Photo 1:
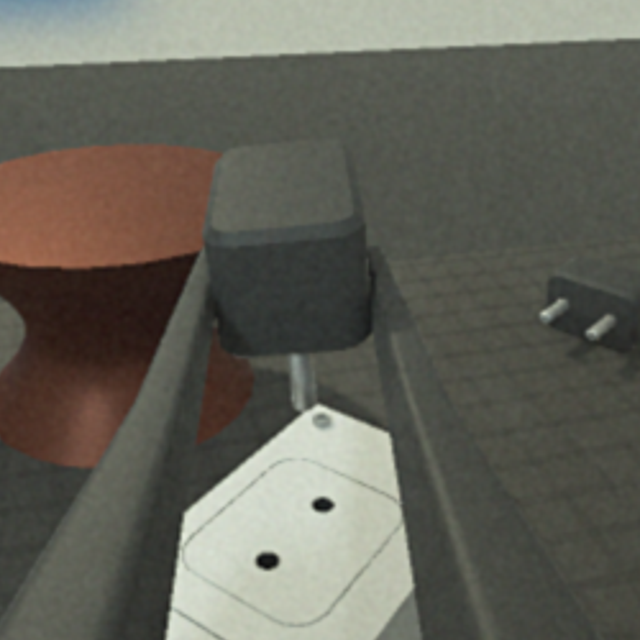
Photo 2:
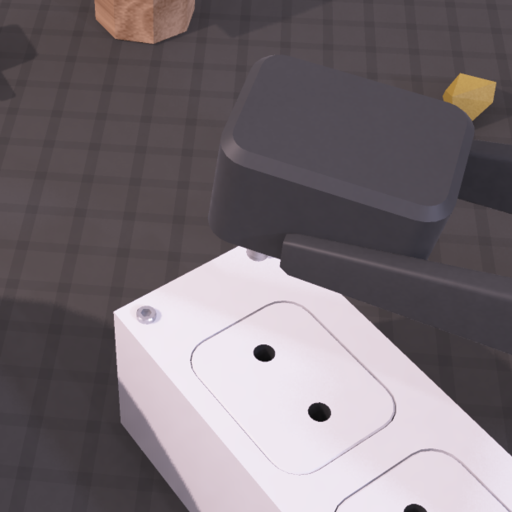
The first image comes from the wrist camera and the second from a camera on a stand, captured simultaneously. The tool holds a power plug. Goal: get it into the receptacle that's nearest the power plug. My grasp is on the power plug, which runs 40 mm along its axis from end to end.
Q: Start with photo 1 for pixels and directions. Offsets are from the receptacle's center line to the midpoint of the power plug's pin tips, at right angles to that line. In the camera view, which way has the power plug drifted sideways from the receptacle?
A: To the right
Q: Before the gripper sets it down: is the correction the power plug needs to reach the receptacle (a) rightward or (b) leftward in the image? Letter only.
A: b
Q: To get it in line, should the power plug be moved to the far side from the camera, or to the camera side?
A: To the camera side, 1.6 mm.
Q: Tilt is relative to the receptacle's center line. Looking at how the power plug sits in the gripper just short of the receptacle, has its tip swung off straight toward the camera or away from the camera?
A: Its tip has swung 6° away from the camera.
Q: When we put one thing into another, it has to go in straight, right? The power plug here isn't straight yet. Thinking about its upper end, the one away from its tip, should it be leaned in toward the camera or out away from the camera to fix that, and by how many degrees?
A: Out away from the camera, 6 degrees.
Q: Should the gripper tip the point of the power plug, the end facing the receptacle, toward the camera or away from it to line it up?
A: Toward the camera
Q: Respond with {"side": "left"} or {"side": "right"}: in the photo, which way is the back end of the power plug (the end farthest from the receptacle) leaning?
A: {"side": "left"}
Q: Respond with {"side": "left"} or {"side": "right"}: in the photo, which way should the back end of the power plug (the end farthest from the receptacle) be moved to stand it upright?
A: {"side": "right"}
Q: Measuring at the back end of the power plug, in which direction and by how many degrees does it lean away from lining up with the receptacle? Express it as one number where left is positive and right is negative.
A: +6°
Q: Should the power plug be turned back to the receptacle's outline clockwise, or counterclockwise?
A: clockwise
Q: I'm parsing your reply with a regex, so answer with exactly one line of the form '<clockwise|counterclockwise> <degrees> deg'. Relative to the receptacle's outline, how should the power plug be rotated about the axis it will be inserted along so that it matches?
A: clockwise 36 deg
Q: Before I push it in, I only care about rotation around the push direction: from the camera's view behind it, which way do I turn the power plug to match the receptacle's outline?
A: Clockwise
